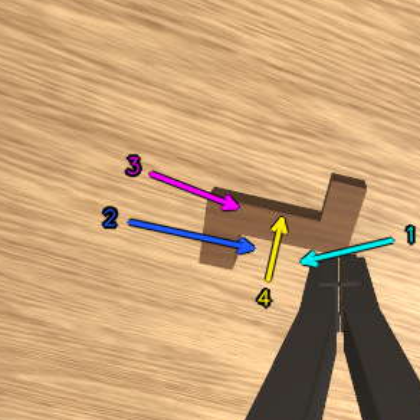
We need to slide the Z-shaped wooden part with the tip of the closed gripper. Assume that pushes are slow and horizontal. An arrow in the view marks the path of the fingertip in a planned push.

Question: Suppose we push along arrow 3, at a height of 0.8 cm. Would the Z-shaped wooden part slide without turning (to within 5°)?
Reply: Yes.
